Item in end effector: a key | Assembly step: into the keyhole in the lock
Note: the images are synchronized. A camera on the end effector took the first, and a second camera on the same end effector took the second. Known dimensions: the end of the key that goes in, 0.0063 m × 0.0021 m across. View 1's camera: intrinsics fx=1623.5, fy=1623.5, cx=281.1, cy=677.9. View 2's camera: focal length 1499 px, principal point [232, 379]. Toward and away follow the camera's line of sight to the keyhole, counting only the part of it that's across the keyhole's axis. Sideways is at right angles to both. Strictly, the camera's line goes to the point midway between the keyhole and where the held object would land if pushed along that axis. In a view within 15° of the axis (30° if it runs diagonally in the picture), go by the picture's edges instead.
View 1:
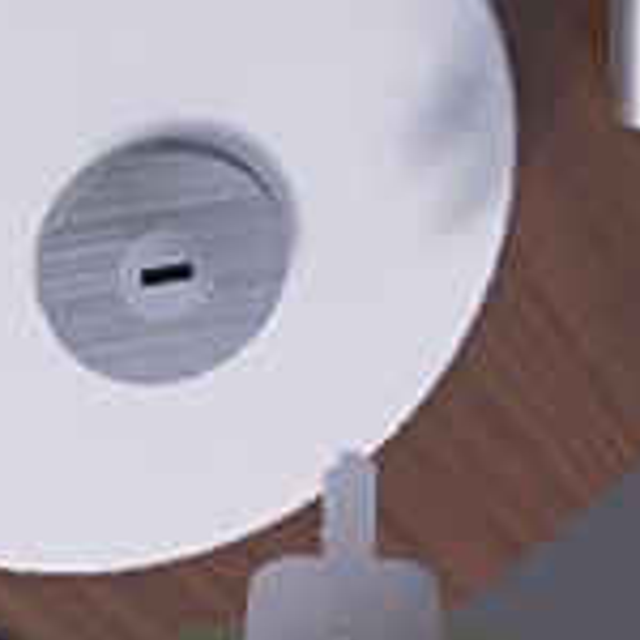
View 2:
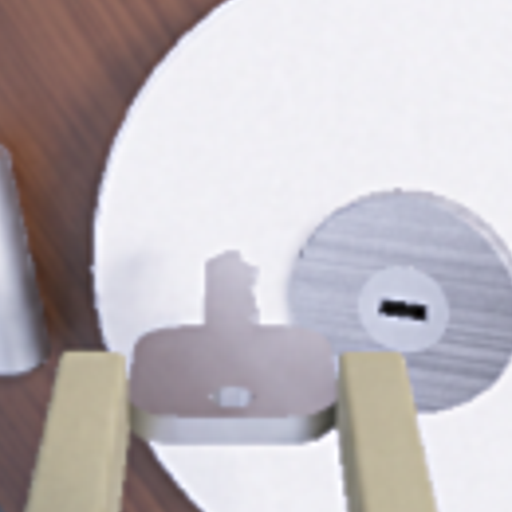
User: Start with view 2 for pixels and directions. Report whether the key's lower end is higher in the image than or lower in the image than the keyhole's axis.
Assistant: Higher

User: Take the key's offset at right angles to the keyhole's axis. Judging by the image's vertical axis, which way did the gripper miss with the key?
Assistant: Up

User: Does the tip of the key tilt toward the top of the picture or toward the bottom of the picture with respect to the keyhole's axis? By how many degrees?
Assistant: Up, 1°

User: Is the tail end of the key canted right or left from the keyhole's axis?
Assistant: Right

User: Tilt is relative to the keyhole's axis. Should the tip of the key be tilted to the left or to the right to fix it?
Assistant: The tip should be tilted to the right.
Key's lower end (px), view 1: [348, 456]
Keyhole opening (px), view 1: [166, 274]
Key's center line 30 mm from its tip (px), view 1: [343, 619]
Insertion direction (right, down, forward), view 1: [-0.31, -0.65, 0.70]
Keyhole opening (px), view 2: [403, 309]
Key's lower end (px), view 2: [232, 259]
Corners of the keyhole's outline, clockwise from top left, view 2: [379, 297], [428, 305], [426, 321], [378, 314]
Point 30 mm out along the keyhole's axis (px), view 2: [336, 408]
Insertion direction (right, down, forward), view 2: [0.35, -0.42, 0.84]
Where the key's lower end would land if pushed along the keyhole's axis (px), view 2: [296, 195]
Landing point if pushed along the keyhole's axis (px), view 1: [285, 355]

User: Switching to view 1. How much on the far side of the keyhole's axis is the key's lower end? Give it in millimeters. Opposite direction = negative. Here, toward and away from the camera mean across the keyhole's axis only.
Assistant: 19.2

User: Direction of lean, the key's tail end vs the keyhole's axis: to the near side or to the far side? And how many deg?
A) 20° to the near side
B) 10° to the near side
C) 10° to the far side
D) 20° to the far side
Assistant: B

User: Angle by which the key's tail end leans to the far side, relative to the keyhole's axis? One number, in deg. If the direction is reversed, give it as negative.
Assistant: -10
